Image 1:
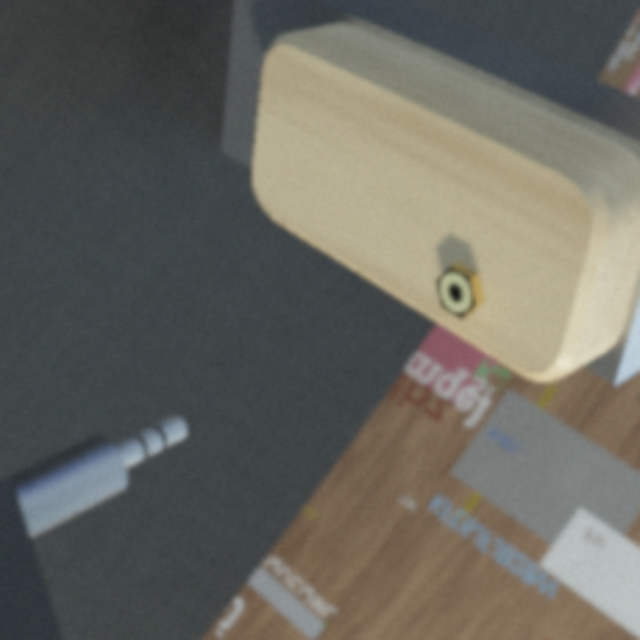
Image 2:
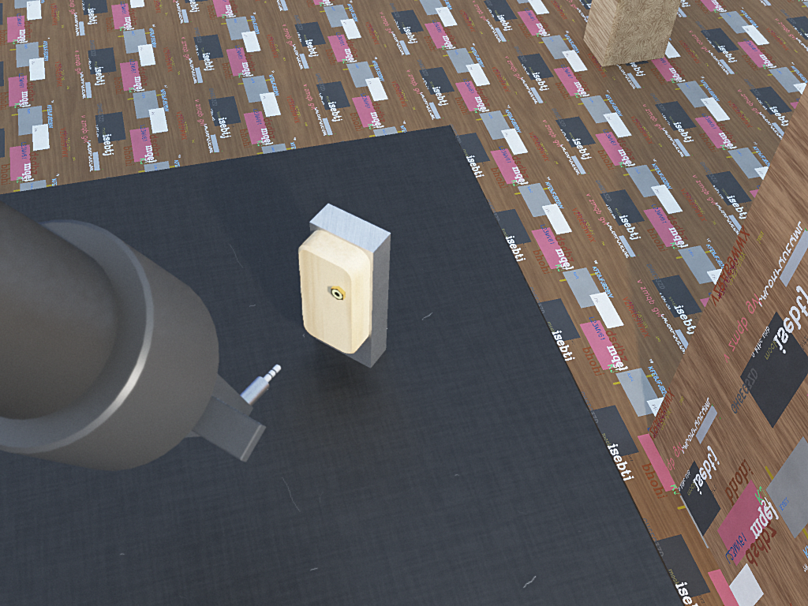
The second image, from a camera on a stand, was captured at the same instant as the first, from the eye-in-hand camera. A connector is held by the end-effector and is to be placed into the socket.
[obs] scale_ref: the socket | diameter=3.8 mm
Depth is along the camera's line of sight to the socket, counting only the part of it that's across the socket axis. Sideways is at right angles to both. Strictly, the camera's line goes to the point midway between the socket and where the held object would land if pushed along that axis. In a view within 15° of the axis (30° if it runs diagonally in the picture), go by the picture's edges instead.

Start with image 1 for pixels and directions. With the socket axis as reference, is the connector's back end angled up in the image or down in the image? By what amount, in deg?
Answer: 4 deg down
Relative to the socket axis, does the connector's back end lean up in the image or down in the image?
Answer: Down
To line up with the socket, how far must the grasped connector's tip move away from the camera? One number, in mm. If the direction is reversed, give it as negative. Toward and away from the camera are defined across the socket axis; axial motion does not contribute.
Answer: -2
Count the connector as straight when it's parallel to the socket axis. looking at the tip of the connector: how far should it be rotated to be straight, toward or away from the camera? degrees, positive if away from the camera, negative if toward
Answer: -4°
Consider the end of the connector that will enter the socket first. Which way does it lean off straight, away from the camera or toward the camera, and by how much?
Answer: Away from the camera, 4°
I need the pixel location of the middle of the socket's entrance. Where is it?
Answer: (455, 292)
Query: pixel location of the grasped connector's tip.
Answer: (180, 425)
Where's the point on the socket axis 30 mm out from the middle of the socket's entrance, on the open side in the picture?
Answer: (332, 345)
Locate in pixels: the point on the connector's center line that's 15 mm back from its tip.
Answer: (101, 466)
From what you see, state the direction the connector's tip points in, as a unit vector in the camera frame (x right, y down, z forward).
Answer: [0.77, -0.26, 0.58]
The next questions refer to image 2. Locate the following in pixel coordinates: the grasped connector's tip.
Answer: (278, 366)
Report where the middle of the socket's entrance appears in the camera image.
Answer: (337, 294)
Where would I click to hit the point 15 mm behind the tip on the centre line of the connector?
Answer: (261, 384)
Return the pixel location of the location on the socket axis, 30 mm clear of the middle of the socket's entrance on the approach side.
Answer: (306, 328)
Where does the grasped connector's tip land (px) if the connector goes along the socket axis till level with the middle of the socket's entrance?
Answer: (341, 296)
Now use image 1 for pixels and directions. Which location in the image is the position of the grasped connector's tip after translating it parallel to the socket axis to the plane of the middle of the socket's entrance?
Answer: (453, 308)
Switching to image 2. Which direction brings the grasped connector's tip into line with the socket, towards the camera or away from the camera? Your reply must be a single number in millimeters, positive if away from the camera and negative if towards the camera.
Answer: 1
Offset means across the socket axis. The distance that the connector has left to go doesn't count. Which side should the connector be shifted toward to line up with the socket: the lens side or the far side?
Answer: the far side
